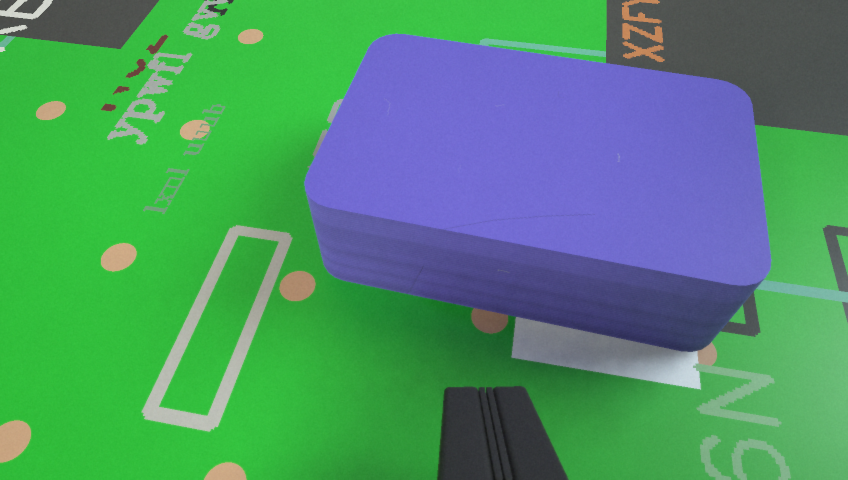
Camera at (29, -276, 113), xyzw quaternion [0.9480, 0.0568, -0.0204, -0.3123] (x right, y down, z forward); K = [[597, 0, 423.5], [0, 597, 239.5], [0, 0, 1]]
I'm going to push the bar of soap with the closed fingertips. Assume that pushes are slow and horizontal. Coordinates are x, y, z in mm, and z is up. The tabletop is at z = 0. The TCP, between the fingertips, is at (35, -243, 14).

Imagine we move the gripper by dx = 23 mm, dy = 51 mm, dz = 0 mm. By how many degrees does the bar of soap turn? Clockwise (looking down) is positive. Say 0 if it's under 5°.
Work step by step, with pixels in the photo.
The push goes from (484, 437) to (604, 214).
In the photo, it goes mostly up.
The center of mass is at (531, 179).
The push's line passes right of the center of mass.
Pushing up, right of the center of mass, turns it counterclockwise.
Answer: -26

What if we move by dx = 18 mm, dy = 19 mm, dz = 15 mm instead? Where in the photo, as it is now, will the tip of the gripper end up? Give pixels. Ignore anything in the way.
(608, 305)

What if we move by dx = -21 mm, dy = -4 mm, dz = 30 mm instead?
(336, 372)

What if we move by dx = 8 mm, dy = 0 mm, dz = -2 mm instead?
(530, 446)
